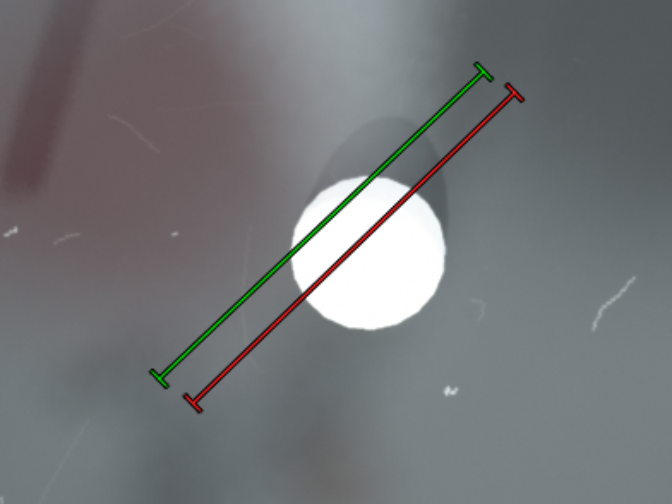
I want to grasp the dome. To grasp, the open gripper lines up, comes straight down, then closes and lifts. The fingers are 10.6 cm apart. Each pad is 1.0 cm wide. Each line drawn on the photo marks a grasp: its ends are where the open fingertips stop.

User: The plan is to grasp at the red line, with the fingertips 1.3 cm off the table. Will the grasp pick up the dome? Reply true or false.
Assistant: false
